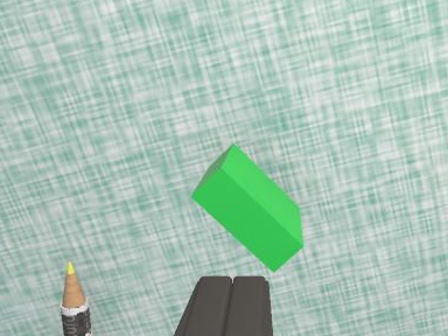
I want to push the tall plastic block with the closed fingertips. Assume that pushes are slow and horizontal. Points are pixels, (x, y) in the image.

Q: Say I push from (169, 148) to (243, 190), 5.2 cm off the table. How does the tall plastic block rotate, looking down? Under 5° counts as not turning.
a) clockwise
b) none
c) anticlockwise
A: a
